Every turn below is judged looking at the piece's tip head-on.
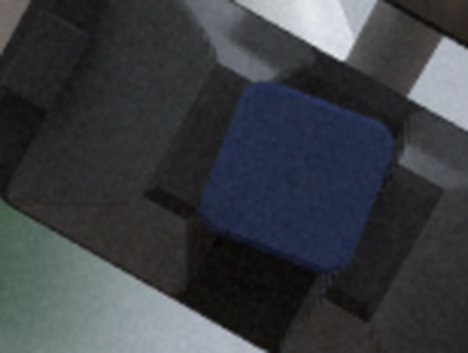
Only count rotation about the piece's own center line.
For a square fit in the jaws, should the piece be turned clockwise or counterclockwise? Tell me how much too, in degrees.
8.5 degrees clockwise
